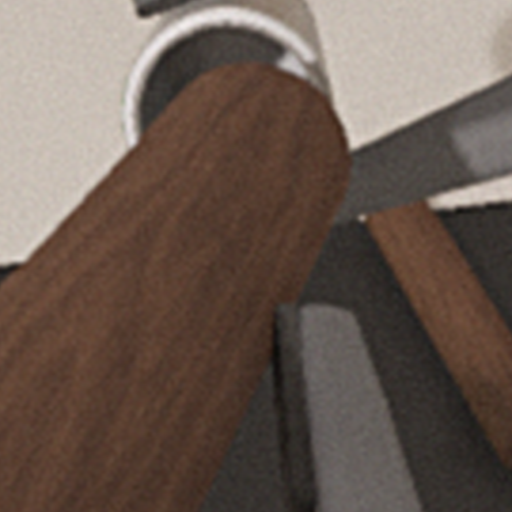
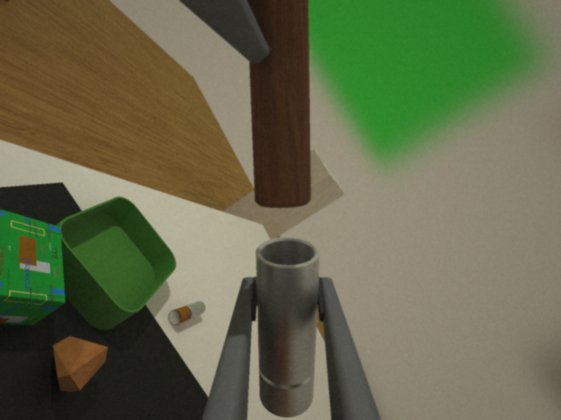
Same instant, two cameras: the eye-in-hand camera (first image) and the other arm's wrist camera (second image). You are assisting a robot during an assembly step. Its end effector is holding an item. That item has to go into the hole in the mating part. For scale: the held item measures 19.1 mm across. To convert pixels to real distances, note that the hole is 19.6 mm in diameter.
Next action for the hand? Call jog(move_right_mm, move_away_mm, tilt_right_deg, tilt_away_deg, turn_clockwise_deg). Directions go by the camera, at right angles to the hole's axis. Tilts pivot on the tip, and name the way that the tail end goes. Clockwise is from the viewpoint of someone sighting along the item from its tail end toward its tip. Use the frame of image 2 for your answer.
jog(1.8, 2.9, 2, -11, 0)
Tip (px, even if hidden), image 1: [257, 153]
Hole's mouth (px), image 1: [227, 115]
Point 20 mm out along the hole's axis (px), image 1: [222, 146]
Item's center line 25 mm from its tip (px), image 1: [205, 229]
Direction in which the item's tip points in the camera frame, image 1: [0.27, -0.15, 0.95]
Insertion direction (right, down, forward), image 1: [0.11, -0.06, 0.99]
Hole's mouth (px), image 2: [287, 250]
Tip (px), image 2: [282, 204]
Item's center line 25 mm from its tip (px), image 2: [280, 128]
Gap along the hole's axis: 19.3 mm
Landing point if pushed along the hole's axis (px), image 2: [282, 254]
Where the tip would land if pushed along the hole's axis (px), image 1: [258, 122]
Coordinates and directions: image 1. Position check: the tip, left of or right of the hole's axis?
Right
